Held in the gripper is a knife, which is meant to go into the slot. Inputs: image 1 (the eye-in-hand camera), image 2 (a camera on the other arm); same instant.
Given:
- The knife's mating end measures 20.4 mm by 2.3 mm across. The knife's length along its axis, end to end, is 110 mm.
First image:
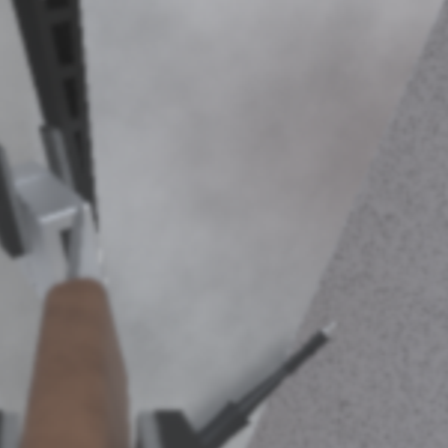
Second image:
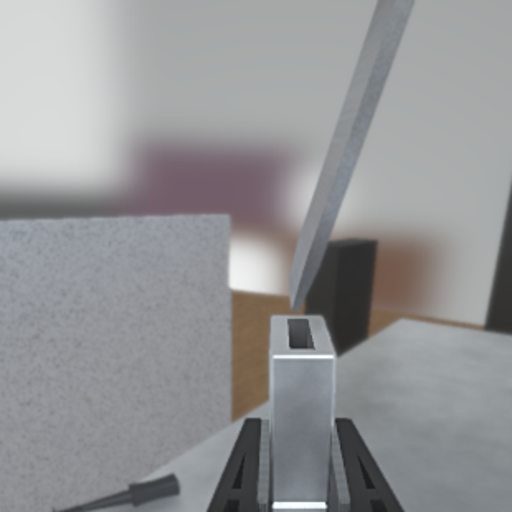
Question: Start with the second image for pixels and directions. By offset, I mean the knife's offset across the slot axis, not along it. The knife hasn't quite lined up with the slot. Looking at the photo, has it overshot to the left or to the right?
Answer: It has overshot to the left.
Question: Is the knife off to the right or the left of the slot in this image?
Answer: The left
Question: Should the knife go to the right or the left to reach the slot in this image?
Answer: The right
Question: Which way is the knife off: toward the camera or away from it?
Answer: Toward the camera, 9 mm.
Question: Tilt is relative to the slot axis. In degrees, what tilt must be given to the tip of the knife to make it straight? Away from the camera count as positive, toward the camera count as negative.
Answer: -4°
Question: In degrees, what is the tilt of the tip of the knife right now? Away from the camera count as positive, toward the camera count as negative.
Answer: +4°
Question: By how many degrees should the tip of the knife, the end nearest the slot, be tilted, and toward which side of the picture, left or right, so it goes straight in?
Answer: 18° to the right
